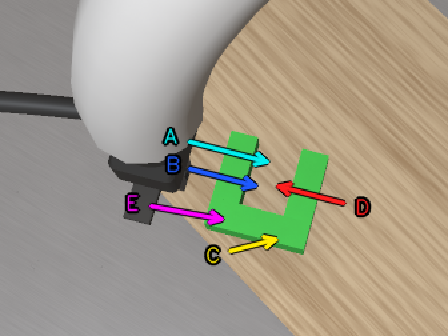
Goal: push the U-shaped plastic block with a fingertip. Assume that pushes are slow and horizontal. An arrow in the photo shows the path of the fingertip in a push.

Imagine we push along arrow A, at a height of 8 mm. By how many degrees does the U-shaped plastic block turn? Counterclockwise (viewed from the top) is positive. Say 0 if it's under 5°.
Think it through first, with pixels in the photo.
The push goes from [189, 141] to [266, 161].
In the photo, it goes mostly right.
The center of mass is at [265, 198].
The push's line passes above the center of mass.
Pushing right, above the center of mass, turns it clockwise.
Answer: -23
